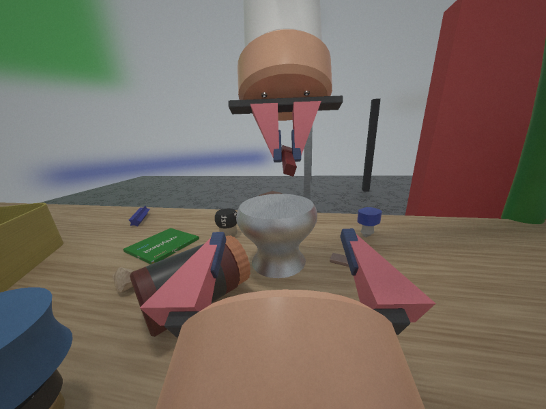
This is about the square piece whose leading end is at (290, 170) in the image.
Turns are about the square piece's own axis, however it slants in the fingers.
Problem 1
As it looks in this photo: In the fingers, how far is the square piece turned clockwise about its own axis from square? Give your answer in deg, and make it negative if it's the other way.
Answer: 19
